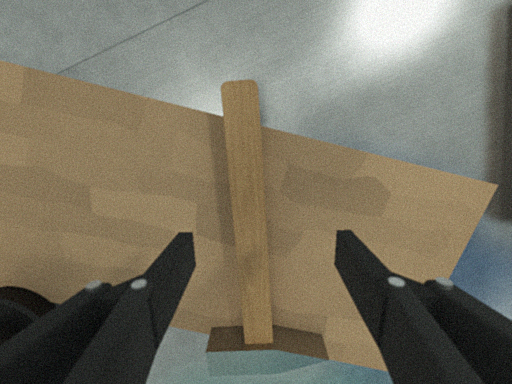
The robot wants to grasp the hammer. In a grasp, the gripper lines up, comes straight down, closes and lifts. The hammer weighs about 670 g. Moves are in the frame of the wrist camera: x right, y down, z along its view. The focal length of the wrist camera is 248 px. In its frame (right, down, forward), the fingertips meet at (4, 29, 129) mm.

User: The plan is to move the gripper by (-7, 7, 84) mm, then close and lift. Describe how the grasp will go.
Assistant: It swings in the fingers, since they grip too far from its center of mass.

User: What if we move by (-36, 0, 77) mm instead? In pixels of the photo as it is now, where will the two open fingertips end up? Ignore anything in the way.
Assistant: (174, 228) and (262, 226)

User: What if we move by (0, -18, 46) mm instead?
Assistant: (210, 209) and (314, 207)
